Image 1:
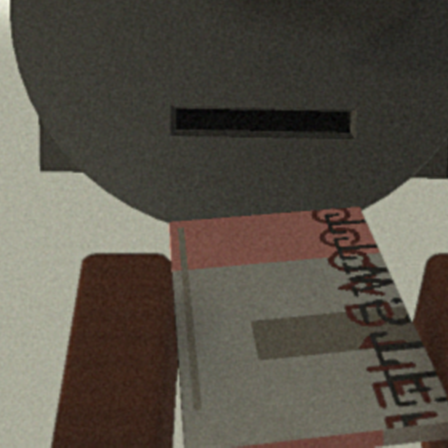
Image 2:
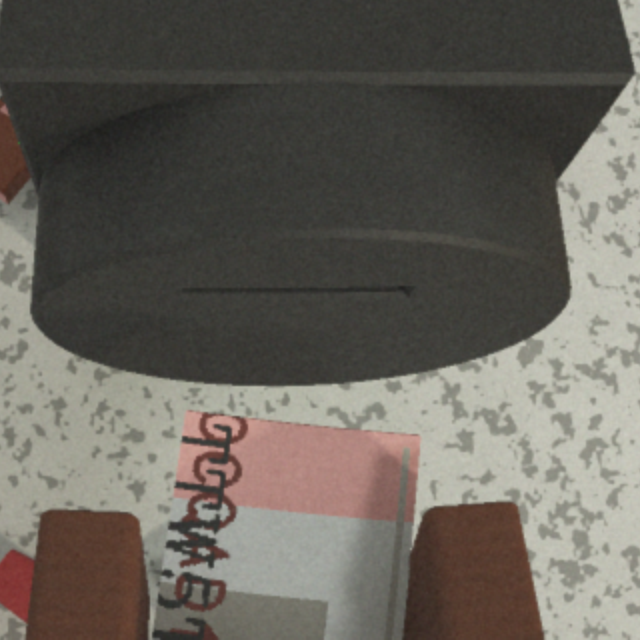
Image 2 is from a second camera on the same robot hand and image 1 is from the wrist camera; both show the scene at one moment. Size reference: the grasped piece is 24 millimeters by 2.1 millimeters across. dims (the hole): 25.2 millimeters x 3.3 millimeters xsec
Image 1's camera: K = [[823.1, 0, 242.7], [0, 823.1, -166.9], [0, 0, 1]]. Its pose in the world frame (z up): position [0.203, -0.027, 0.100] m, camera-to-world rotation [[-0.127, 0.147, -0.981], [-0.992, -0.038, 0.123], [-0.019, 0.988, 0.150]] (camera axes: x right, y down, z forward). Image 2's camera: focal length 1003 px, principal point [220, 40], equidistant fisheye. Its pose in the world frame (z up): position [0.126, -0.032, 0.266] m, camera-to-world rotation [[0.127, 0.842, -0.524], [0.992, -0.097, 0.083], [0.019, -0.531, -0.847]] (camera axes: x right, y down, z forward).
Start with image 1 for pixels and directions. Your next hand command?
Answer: Swing the grasped piece's tail end 8 degrees to the left, pivoting on its leading end. Shift the grasped piece 5 mm nearer to the camera. Then slide it straight in.
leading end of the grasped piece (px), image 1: [265, 221]
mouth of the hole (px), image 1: [263, 122]
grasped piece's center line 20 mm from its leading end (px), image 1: [296, 341]
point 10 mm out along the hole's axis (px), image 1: [265, 160]
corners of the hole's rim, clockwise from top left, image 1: [175, 110], [351, 113], [351, 135], [175, 131]
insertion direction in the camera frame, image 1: [0.00, -0.15, 0.99]
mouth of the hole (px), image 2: [295, 294]
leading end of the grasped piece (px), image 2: [303, 425]
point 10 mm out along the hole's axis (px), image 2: [297, 381]
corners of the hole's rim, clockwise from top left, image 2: [181, 289], [408, 288], [403, 296], [182, 298]
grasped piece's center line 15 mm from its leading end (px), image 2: [286, 568]
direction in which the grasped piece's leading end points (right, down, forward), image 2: [0.13, -0.84, 0.52]
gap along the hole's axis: 16 mm
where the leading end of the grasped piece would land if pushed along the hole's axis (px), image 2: [299, 281]
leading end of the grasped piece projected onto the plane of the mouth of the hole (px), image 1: [262, 153]

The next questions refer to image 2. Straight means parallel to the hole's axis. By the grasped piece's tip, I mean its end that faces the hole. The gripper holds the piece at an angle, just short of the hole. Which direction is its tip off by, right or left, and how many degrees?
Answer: Right, 8 degrees
